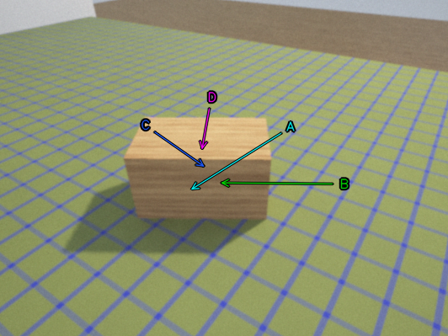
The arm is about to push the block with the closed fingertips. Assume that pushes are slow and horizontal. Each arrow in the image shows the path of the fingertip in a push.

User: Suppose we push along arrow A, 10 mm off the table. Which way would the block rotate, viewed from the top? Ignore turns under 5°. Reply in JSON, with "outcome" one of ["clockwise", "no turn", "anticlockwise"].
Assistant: {"outcome": "clockwise"}
